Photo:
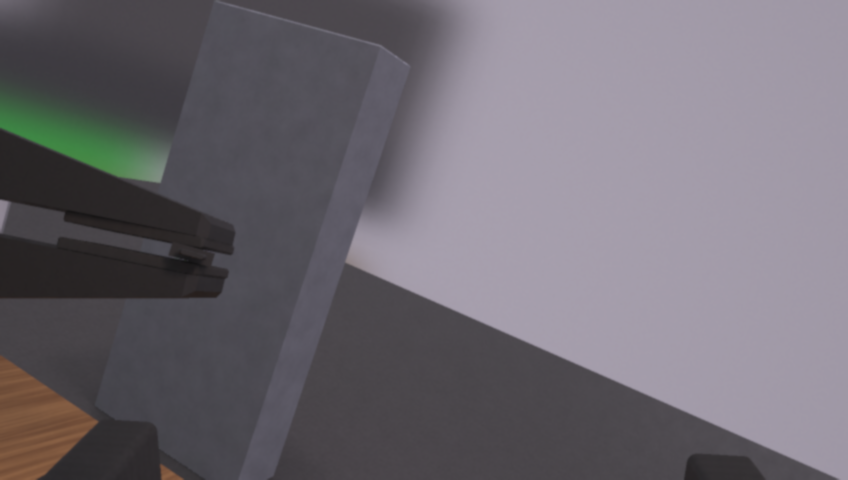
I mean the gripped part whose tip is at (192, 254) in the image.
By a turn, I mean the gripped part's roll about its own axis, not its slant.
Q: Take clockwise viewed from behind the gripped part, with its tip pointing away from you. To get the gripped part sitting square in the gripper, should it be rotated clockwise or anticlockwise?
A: Clockwise
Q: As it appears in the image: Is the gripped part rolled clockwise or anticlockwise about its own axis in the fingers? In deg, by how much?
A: 4° clockwise
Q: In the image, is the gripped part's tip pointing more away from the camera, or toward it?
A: Toward
